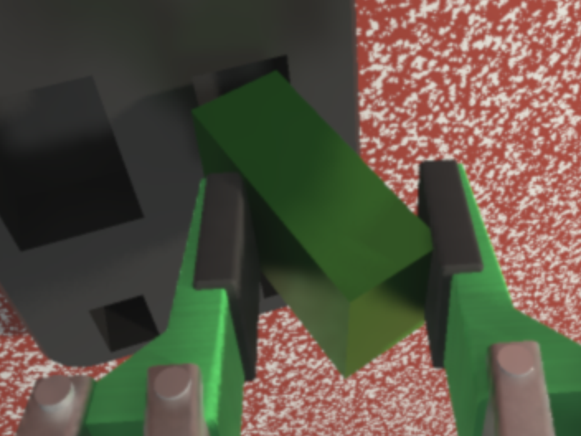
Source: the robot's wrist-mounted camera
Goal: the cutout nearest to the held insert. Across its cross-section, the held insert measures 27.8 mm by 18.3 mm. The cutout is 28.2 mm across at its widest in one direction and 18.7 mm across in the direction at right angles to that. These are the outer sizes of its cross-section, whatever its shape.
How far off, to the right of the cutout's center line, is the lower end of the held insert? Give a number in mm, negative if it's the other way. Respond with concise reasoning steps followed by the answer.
Tip at (241, 139), cutout at (249, 120)
Gap along the axis ≈ 5.1 mm
Pushed straight in, it lands at (235, 123)
Its miss has a component of 15.0 px left
Scale that way ≈ 4.93 px/mm
Offset = 15.0 / 4.93 = 3.0 mm
Answer: -3.0
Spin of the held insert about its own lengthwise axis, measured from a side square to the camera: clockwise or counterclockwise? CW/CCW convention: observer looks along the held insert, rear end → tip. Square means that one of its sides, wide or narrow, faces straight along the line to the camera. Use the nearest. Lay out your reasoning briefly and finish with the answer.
Across its tip, its midline runs from (200, 160) to (279, 120)
Square to the camera, that would run from (205, 169) to (276, 110)
So it's rolled about 21° clockwise
Answer: clockwise
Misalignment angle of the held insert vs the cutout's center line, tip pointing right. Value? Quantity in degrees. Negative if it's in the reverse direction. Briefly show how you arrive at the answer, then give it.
Tip at (241, 139)
30 mm back along its center line: (329, 242)
If it were straight, that would be at (282, 253)
The difference has a component of 47.8 px right
At about 5.71 px/mm, that's 47.8 / 5.71 = 8.4 mm
Its rear end leans asin(8.4 / 30) = 16° that way, so its tip points left
Answer: -16
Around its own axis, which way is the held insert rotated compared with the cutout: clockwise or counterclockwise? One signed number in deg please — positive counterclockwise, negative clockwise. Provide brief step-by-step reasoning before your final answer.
Across its tip, its midline runs from (200, 160) to (279, 120)
Matched to the cutout, that would run from (200, 160) to (279, 119)
So it's rolled about 1° clockwise
Answer: -1
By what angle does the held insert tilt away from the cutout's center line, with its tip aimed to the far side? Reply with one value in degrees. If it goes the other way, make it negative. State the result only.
-8
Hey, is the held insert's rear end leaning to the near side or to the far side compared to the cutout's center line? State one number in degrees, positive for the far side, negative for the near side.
8
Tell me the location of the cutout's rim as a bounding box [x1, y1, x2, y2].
[191, 54, 299, 179]
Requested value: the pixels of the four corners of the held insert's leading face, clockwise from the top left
(191, 110), (276, 70), (282, 164), (209, 202)
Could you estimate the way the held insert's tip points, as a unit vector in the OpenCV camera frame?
[-0.59, -0.64, 0.49]
